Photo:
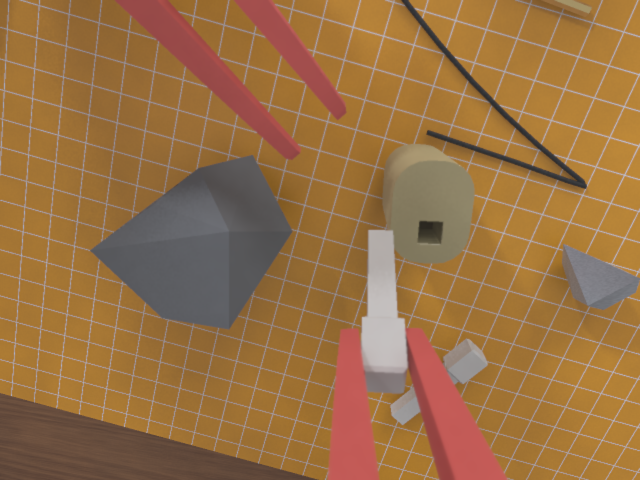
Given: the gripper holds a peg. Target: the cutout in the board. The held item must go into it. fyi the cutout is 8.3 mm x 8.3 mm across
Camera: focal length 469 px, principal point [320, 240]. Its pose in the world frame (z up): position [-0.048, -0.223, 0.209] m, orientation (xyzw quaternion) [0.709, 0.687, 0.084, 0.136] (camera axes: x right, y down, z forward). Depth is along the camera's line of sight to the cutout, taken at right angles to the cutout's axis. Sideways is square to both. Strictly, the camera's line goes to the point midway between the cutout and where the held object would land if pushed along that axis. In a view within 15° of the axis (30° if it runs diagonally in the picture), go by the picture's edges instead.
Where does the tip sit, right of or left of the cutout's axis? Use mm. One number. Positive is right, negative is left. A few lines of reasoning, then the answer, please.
Tip at [380, 239], cutout at [430, 232]
Gap along the axis ≈ 10.4 mm
Pushed straight in, it lands at [378, 230]
Its miss has a component of 47.8 px left
Scale that way ≈ 2.86 px/mm
Offset = 47.8 / 2.86 = 16.7 mm
Final answer: -16.7

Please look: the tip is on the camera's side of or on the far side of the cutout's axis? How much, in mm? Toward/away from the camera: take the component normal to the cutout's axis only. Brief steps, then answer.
Tip at [380, 239], cutout at [430, 232]
Gap along the axis ≈ 10.4 mm
Pushed straight in, it lands at [378, 230]
Its miss has a component of 19.3 px towards the camera
Scale that way ≈ 2.68 px/mm
Offset = 19.3 / 2.68 = 7.2 mm
Final answer: Camera's side, 7.2 mm

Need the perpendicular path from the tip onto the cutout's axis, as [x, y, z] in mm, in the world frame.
[1.3, 18.1, 0.0]

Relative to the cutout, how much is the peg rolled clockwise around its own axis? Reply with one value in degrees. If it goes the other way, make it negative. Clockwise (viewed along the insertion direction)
-2

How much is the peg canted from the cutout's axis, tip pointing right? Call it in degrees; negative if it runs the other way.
9

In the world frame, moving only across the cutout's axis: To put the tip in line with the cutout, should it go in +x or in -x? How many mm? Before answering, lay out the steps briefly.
Move right ≈ 16.7 mm, along [-0.33, 0.95, 0.00]
Move away from the camera ≈ 7.2 mm, along [0.95, 0.33, 0.00]
x: 16.7 × -0.33 + 7.2 × 0.95 = 1.3 mm
Final answer: +x, 1.3 mm

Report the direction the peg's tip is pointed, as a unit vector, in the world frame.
[-0.39, 0.04, -0.92]

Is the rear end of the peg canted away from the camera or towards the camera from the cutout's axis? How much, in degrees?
Away, 21°

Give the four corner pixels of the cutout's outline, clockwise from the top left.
[419, 221], [443, 222], [440, 244], [417, 243]

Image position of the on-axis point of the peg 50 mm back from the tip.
[382, 367]

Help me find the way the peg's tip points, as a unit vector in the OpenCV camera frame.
[0.08, -0.66, 0.75]

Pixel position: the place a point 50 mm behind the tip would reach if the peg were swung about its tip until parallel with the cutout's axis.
[391, 305]
